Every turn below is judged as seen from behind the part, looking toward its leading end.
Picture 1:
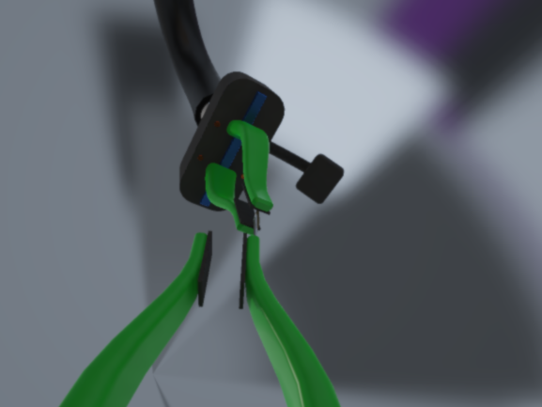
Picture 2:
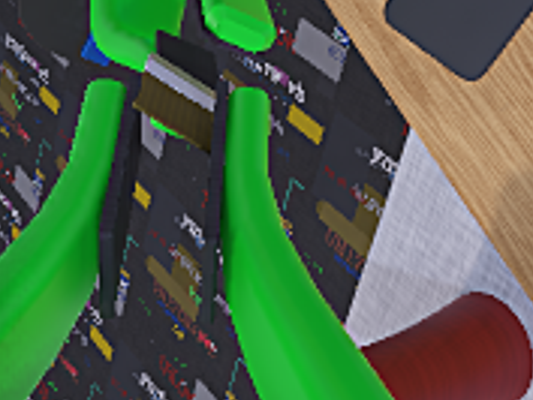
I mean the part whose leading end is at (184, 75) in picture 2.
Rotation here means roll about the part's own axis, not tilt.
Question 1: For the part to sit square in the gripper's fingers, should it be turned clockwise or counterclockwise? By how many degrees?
counterclockwise, 31 degrees
